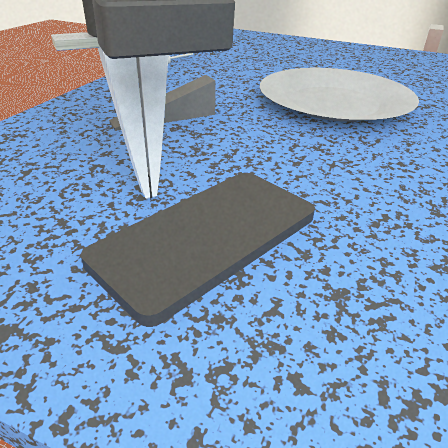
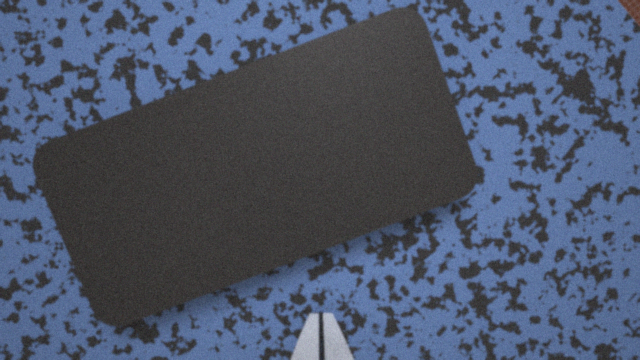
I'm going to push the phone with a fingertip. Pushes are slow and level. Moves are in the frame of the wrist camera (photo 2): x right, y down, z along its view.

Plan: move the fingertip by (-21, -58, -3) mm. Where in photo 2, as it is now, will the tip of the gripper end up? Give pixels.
(267, 185)

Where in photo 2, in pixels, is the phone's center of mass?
(259, 169)

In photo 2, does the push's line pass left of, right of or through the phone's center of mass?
Through it

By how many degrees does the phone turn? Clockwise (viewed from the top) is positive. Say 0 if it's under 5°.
0
